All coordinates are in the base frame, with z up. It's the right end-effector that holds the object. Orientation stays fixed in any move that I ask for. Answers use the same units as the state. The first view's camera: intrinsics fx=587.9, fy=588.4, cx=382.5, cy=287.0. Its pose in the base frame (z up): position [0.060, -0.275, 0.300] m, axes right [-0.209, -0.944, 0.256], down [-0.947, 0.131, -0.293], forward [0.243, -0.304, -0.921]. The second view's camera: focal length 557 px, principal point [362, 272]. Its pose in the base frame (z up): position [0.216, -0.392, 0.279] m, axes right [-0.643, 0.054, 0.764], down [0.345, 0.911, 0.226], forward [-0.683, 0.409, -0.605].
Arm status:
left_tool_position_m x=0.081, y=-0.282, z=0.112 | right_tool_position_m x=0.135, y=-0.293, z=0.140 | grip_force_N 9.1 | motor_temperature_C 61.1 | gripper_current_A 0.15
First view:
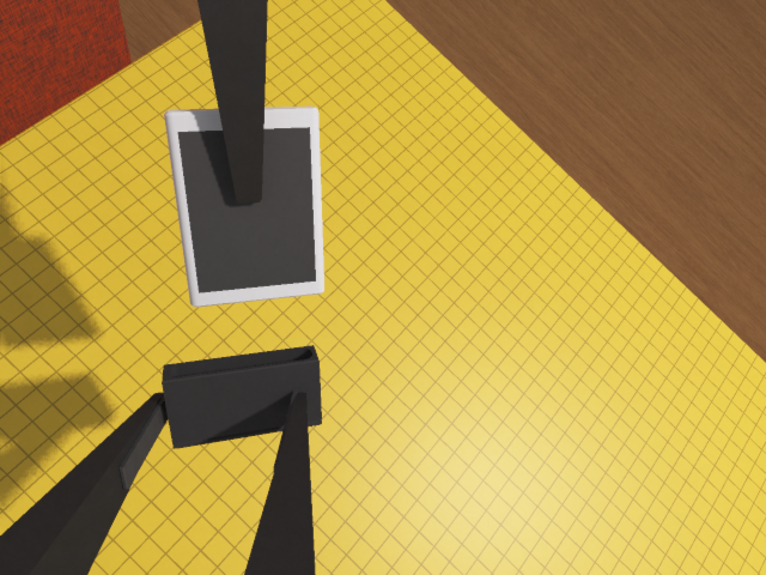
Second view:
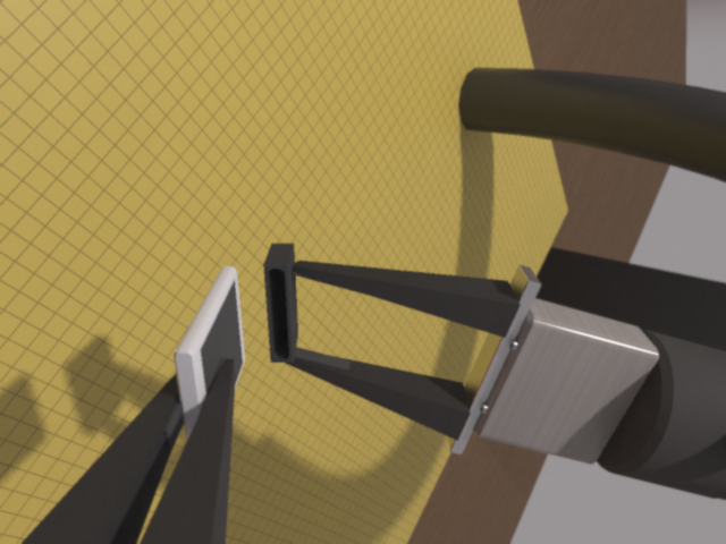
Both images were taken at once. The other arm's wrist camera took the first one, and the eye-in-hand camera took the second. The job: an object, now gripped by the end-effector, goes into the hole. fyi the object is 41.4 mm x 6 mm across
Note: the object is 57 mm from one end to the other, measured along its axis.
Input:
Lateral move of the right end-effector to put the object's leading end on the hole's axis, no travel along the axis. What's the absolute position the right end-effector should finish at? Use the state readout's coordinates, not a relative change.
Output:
x=0.126, y=-0.285, z=0.151
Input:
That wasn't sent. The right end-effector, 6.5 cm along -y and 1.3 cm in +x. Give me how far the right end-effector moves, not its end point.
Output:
x=0.013, y=-0.065, z=0.000
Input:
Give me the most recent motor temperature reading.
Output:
61.1 C
